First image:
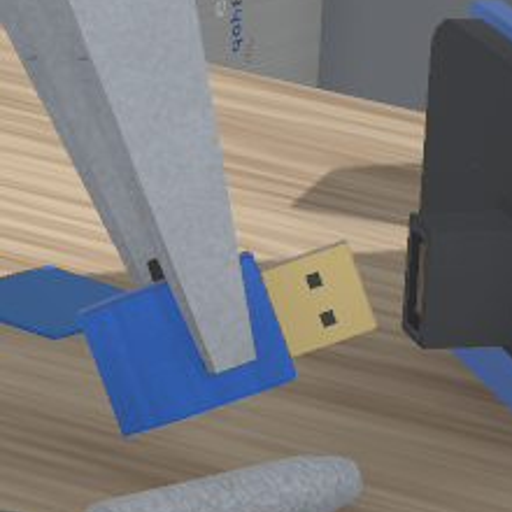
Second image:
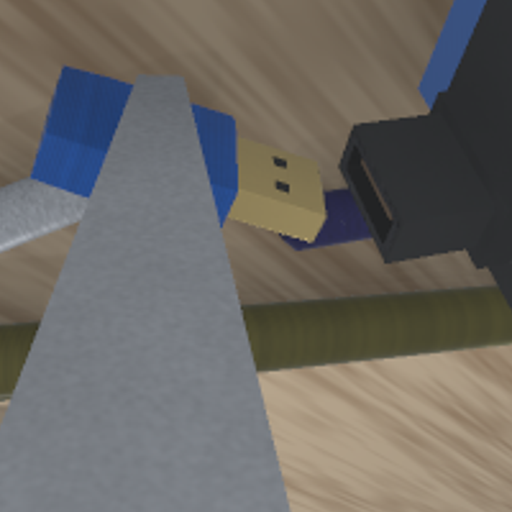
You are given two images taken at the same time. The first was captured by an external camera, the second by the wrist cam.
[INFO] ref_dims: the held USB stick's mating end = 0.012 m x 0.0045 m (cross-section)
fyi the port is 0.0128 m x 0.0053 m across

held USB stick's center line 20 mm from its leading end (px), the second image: [167, 155]
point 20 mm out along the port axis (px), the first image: [268, 285]
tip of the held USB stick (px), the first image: [362, 283]
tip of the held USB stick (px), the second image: [316, 201]
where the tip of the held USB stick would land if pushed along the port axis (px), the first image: [416, 281]
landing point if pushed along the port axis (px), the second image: [368, 192]
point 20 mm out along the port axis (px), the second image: [222, 216]
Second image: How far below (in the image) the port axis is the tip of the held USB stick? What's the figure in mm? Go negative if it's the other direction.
0
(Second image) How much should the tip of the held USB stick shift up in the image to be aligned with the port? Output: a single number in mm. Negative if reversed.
0
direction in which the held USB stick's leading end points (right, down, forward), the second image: [0.94, 0.30, 0.15]
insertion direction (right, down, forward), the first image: [0.88, -0.05, 0.47]
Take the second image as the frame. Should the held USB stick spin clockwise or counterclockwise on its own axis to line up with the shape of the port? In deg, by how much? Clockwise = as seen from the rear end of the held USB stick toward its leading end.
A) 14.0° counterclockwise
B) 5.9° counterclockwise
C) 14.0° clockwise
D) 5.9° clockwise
C
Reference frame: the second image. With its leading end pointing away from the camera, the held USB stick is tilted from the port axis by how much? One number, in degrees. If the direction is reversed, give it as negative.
-3.7
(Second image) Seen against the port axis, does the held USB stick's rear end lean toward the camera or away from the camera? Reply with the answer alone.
away
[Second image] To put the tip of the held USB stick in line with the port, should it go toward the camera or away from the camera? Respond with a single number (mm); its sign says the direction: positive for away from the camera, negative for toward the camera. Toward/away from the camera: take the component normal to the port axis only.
0
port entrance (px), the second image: [369, 193]
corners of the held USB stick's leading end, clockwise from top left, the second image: [318, 160], [327, 216], [313, 244], [305, 187]
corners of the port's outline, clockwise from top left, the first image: [412, 228], [425, 240], [419, 333], [406, 320]
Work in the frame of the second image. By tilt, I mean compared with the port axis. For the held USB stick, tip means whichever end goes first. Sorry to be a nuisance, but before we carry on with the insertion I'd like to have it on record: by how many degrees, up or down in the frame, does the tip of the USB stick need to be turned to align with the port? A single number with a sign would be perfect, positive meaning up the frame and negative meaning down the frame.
+24.6°
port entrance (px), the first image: [416, 281]
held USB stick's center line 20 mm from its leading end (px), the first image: [215, 334]
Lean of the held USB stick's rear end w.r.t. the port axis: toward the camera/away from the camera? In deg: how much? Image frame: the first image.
away, 18.0°
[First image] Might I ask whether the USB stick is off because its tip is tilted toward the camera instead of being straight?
Yes
